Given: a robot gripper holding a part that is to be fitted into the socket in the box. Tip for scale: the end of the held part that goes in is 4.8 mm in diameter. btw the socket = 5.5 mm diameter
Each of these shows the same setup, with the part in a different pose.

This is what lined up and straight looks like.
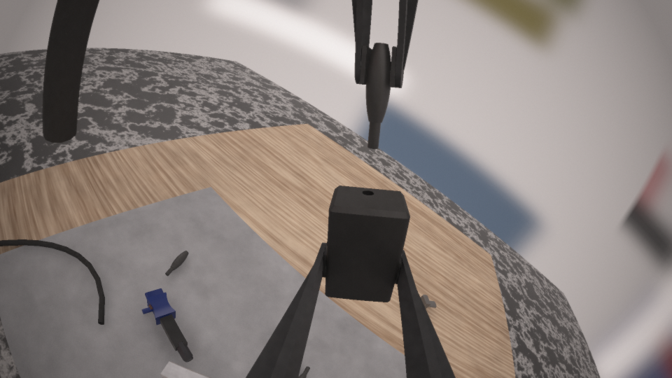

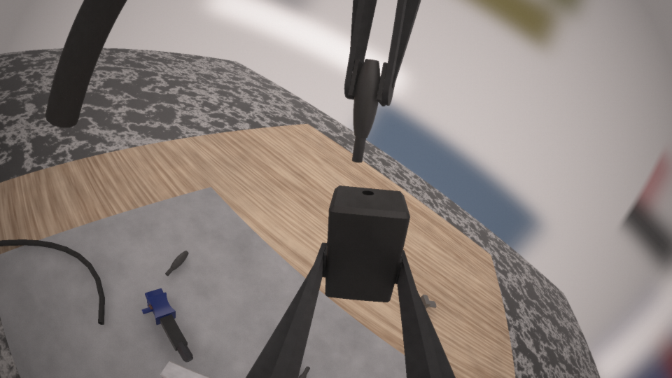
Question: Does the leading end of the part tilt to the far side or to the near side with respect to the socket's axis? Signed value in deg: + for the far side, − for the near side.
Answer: +1
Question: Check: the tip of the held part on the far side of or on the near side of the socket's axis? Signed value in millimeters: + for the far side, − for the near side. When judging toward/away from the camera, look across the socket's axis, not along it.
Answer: +1.1
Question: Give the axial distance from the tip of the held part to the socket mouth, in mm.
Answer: 14.4

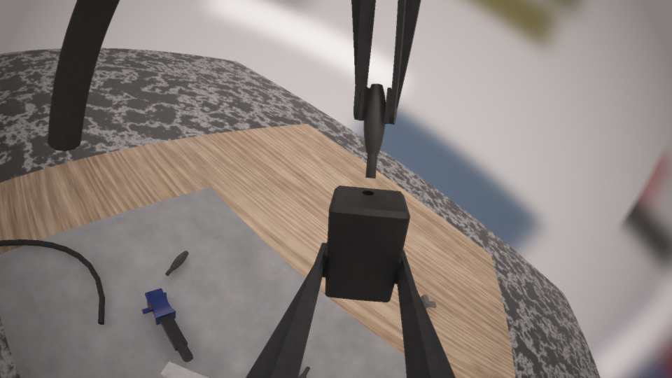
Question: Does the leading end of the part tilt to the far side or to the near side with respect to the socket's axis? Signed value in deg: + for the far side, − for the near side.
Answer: -19
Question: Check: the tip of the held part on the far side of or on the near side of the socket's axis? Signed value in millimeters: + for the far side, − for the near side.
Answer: +3.3
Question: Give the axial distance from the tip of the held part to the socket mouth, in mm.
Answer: 6.1

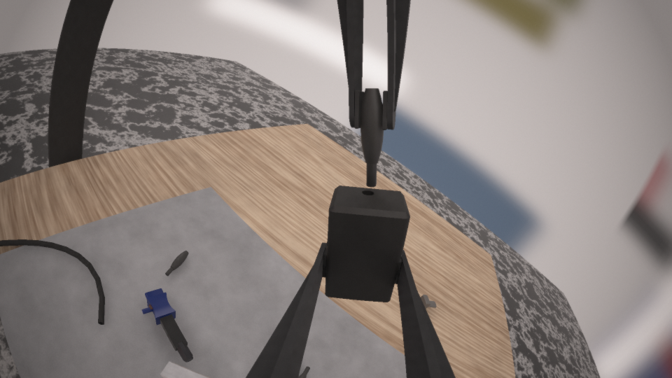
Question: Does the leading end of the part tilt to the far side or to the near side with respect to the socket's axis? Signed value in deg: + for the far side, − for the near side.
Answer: +1
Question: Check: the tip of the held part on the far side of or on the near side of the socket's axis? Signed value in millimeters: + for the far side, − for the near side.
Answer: +3.8
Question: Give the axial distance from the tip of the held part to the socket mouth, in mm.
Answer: 2.3

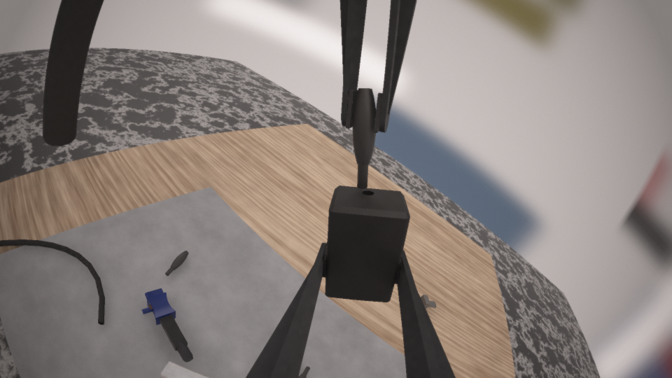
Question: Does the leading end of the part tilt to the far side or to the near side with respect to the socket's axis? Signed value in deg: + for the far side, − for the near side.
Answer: -1
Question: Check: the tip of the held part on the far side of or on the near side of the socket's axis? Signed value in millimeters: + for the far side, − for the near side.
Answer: +1.2
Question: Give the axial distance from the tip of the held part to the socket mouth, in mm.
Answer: 2.0

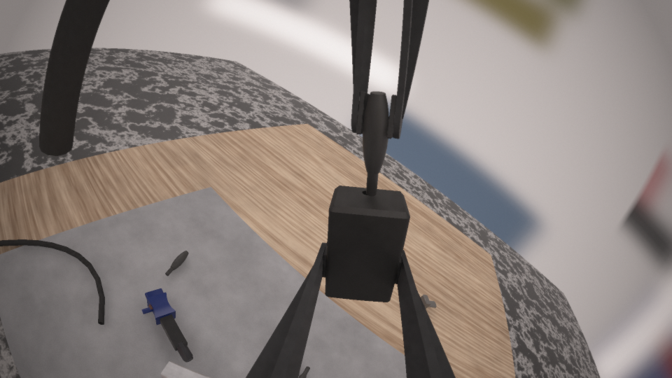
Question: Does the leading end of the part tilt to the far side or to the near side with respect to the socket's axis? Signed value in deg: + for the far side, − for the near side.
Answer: +10
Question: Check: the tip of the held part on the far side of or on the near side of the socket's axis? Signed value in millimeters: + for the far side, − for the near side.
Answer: -3.9
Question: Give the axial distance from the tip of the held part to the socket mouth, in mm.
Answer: 1.6

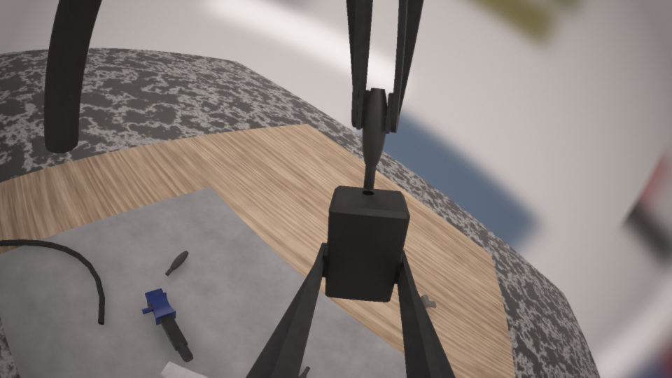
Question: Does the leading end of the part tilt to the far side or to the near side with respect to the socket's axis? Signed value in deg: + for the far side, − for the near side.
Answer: 0
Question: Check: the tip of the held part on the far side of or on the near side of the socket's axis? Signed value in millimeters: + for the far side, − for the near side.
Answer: +0.2
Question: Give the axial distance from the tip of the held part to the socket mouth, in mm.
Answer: 2.4

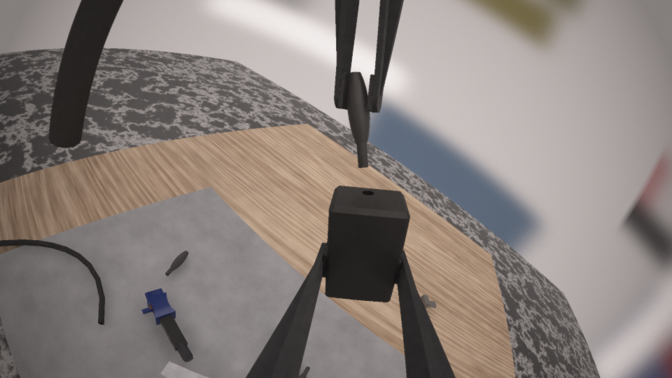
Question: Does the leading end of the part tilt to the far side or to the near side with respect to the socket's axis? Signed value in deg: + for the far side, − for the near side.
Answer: -15
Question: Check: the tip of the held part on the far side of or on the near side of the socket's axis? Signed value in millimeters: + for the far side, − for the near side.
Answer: +3.9
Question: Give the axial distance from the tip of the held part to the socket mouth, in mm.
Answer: 10.7
